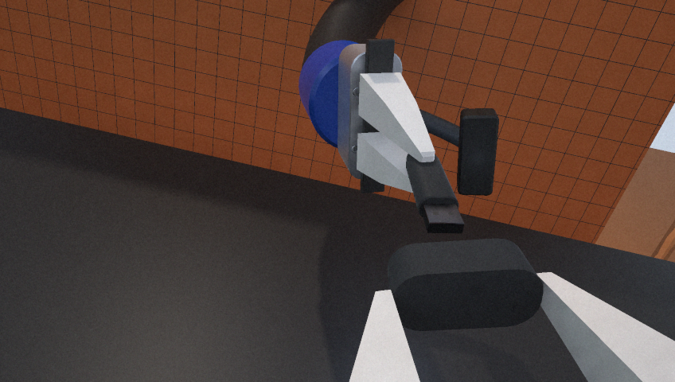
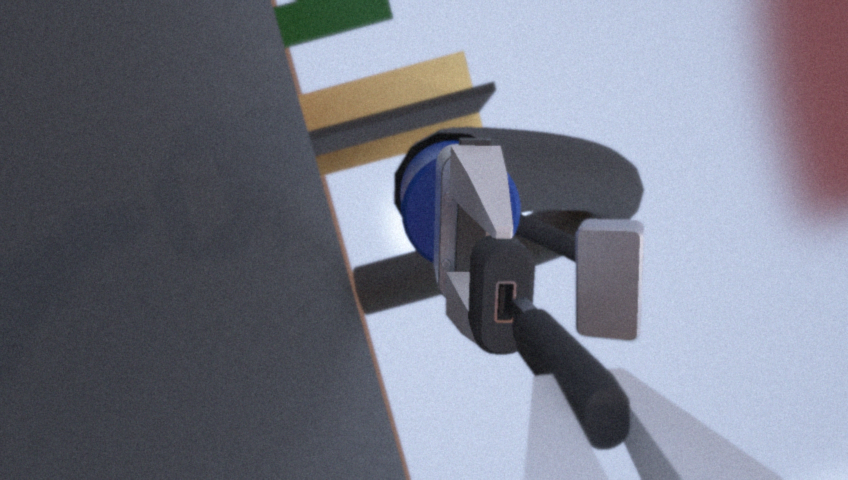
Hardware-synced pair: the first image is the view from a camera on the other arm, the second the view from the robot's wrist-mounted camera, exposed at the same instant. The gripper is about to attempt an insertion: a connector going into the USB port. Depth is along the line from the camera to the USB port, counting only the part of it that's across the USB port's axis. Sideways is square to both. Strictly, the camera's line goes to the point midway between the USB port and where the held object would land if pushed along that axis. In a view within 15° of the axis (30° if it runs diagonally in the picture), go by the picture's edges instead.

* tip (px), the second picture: (519, 317)
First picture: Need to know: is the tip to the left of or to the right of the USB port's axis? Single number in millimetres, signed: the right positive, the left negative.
2.1
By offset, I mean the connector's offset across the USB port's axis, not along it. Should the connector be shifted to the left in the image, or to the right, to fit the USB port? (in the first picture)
It should be shifted to the left.
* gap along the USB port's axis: 19.4 mm
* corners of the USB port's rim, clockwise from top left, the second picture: (498, 283), (514, 283), (512, 320), (496, 320)
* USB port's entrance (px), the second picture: (505, 302)
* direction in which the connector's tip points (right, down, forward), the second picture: [-0.13, -0.21, 0.97]
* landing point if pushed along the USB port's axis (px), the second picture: (505, 295)
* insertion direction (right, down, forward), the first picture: [-0.01, 0.45, -0.89]
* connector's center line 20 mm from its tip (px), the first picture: (434, 196)
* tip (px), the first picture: (445, 228)
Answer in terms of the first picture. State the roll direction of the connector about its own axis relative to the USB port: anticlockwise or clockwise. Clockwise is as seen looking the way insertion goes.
anticlockwise
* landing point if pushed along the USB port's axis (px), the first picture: (460, 263)
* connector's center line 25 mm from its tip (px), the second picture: (552, 355)
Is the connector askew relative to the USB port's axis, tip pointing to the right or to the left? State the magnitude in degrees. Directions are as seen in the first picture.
2 degrees left
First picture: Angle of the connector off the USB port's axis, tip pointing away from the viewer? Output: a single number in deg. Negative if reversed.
4
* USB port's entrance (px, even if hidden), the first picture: (453, 264)
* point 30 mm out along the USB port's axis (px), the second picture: (528, 340)
